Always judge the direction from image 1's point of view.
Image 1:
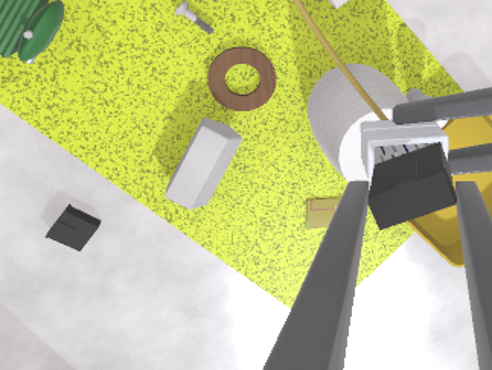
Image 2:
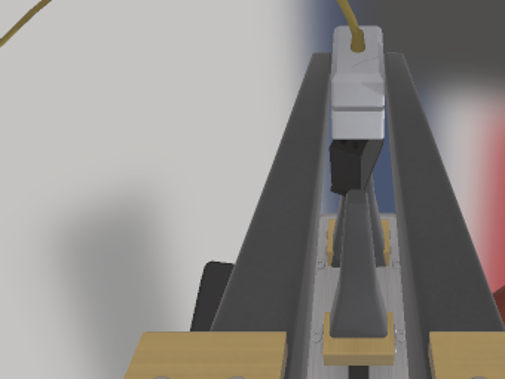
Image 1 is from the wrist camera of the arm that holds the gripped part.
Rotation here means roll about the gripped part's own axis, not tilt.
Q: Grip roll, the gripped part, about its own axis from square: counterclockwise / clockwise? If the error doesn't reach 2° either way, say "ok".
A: counterclockwise
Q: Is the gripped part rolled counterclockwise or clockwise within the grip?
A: counterclockwise
